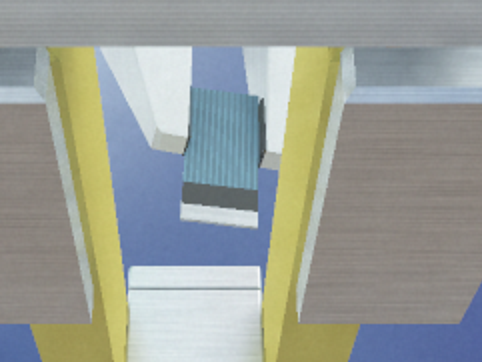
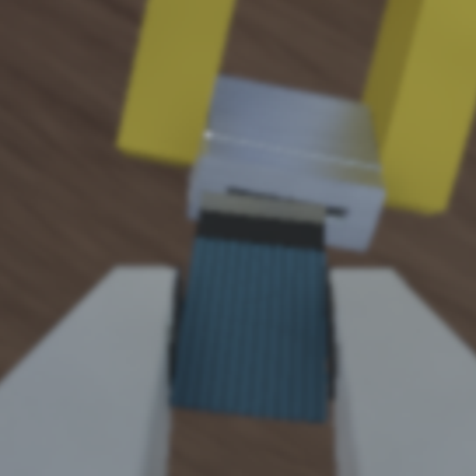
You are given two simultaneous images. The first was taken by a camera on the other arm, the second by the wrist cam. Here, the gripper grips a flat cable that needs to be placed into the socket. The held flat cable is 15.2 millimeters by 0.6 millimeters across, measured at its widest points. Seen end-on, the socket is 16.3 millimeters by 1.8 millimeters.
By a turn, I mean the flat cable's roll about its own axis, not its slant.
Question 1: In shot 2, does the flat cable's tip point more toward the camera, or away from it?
away
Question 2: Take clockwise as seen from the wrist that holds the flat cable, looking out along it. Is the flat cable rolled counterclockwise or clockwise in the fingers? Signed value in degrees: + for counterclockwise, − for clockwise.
-6
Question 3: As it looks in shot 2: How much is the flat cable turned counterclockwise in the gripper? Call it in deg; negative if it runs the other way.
-6
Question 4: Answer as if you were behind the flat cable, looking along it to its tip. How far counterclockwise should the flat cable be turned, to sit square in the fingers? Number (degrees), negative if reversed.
6
